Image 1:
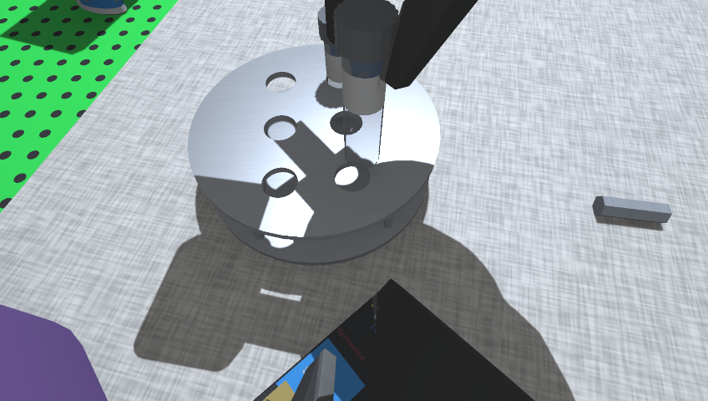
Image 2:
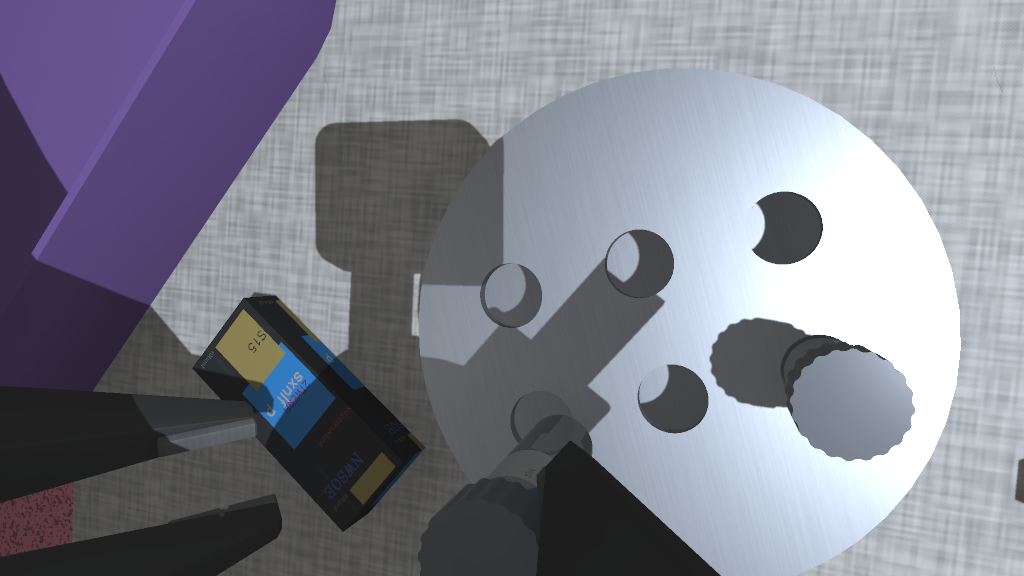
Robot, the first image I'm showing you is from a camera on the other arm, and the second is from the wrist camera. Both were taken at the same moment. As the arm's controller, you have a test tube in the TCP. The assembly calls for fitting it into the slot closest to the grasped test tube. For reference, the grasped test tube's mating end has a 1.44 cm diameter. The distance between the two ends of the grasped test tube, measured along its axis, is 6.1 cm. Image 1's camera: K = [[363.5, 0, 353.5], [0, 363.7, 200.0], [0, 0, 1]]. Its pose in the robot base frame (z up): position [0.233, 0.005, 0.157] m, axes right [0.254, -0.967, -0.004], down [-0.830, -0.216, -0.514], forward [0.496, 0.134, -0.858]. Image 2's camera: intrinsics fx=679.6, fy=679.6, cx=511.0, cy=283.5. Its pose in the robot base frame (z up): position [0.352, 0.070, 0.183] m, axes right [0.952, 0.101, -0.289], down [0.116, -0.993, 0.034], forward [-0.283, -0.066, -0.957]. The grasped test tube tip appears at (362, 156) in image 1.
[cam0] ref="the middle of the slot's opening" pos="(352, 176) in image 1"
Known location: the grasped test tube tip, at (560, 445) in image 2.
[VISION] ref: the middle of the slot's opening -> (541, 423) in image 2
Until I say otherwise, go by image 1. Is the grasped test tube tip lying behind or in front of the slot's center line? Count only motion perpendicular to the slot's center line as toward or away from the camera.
behind
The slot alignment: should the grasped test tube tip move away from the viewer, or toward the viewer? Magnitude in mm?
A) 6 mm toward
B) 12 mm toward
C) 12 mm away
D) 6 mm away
A
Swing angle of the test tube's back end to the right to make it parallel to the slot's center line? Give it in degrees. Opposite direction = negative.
-0.2
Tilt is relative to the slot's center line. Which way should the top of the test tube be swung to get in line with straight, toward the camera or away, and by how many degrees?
Toward the camera, 2.4°
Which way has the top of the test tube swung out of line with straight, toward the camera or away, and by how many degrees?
Away from the camera, 2.4°
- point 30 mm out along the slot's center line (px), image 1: (351, 127)
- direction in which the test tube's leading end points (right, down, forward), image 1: [0.00, 0.55, 0.84]
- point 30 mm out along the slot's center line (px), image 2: (502, 459)
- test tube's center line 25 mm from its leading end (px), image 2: (536, 481)
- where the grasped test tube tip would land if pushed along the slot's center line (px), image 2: (566, 438)
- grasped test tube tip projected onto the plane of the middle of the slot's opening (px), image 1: (361, 165)
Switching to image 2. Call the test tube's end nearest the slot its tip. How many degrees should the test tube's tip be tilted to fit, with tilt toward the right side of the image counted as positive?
2.4°
